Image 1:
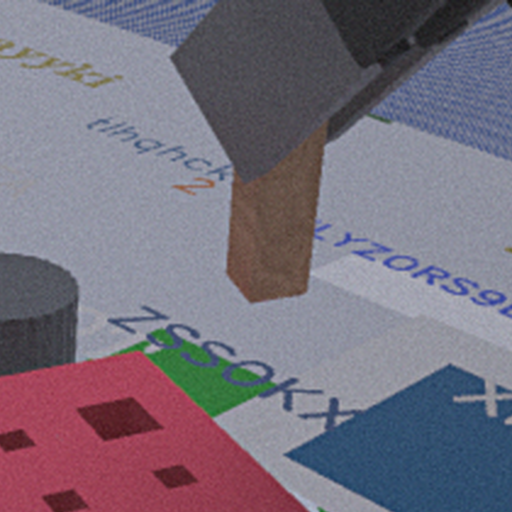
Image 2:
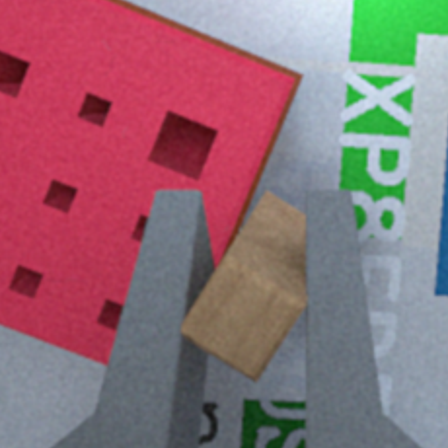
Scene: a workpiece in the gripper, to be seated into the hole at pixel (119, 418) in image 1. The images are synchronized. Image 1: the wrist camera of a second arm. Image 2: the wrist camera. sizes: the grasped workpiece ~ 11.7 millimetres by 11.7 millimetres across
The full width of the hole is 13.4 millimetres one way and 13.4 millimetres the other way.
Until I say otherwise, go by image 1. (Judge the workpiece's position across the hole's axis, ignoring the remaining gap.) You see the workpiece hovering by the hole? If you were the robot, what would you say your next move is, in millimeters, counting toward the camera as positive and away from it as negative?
+10.1 mm
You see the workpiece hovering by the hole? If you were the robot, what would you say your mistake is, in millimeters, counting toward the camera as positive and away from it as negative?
-10.1 mm
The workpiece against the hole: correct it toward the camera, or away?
toward the camera
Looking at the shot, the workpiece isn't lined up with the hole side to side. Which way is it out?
Right
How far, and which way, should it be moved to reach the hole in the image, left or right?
25.2 mm left
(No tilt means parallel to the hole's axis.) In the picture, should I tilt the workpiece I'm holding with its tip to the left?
Yes
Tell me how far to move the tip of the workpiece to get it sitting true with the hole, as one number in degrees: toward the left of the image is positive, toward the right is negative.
3°
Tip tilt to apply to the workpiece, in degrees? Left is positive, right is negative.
+3°
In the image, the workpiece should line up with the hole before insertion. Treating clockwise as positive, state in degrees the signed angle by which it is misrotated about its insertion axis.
+10°
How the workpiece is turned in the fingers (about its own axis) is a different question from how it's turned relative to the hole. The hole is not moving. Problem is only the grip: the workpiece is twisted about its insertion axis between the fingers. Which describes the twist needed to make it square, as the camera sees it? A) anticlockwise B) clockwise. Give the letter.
A
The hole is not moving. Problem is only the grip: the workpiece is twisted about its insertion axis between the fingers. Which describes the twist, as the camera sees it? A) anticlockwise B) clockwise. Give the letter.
B
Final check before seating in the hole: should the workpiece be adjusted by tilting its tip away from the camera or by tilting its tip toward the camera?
It should be adjusted by tilting its tip 3° toward the camera.
